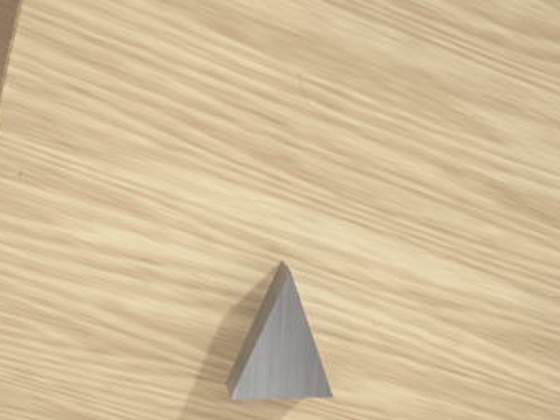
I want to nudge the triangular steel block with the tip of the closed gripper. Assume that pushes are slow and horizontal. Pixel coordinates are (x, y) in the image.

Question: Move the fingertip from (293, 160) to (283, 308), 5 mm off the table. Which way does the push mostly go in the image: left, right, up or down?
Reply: down

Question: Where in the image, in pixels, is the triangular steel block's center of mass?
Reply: (280, 350)

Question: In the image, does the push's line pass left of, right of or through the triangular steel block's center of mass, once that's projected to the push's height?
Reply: Through it

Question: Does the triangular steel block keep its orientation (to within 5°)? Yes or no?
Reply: Yes
